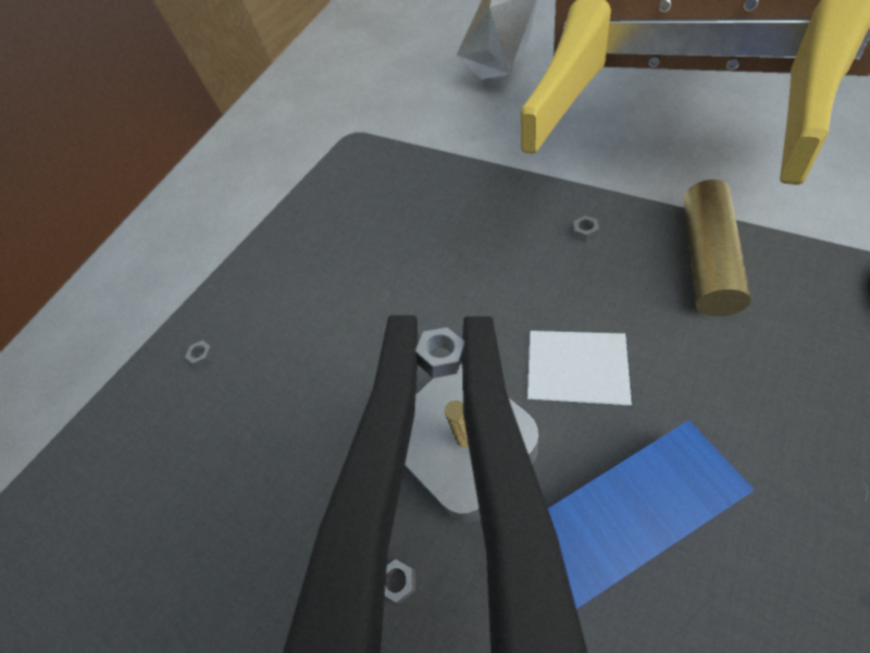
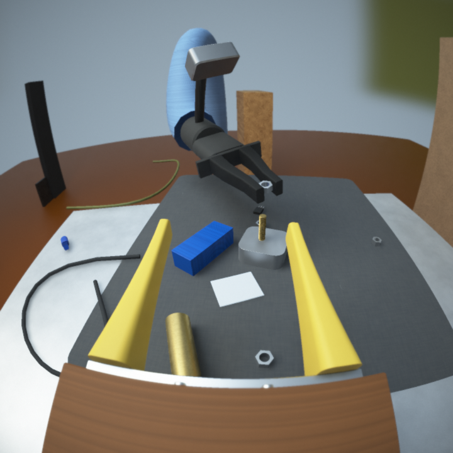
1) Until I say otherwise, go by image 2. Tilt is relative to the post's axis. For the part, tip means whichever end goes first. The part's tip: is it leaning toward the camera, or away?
away
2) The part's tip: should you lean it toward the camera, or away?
toward
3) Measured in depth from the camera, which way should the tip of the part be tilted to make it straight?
Toward the camera
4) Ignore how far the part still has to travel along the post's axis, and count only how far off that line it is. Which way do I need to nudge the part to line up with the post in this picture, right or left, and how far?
Left, 2 mm
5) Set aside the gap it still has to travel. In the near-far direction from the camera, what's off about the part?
It's too near the camera.
